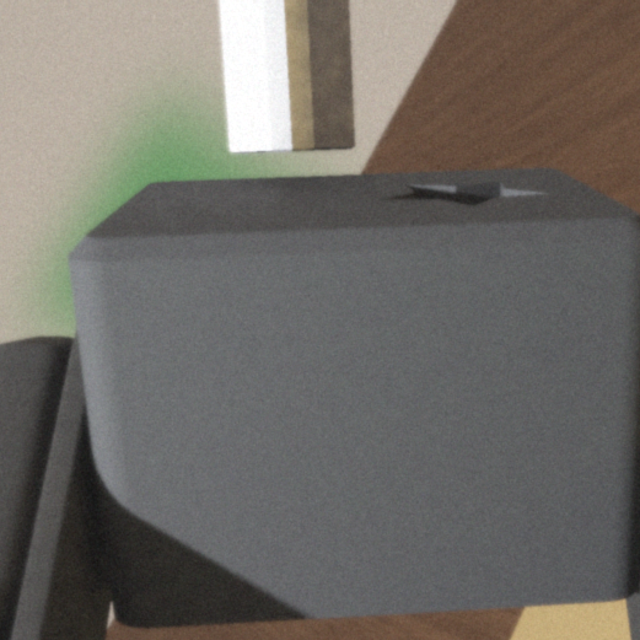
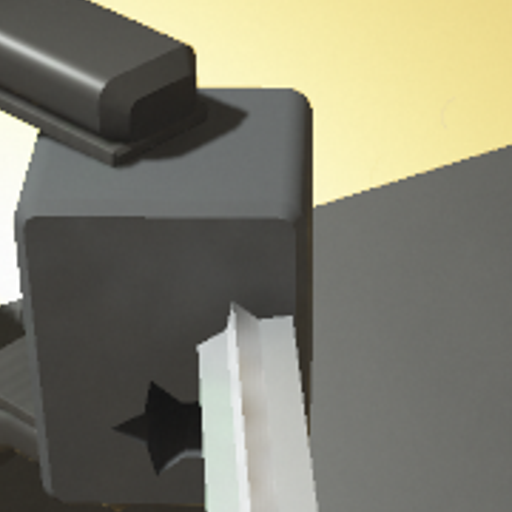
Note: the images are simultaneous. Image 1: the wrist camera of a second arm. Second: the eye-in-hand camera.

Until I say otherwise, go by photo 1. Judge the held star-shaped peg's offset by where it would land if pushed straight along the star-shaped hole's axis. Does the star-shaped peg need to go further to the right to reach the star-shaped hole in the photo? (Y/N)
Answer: Y

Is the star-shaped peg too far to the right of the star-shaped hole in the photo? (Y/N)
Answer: N

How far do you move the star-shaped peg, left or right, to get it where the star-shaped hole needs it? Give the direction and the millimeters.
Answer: 12.2 mm right

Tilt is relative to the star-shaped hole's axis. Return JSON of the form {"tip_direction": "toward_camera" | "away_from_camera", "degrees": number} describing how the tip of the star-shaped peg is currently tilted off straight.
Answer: {"tip_direction": "toward_camera", "degrees": 5}

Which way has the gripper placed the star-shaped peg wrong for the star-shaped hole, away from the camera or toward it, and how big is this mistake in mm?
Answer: Away from the camera, 7.5 mm.

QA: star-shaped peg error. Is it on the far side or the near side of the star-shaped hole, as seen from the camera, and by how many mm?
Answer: Far side, 7.5 mm
